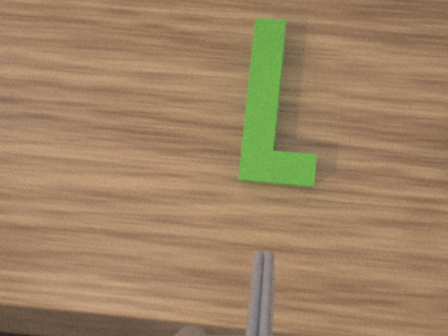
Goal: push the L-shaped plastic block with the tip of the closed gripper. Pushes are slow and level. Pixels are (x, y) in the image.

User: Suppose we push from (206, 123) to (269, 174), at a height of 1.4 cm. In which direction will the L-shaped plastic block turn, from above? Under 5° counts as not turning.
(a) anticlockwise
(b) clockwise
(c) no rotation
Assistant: a
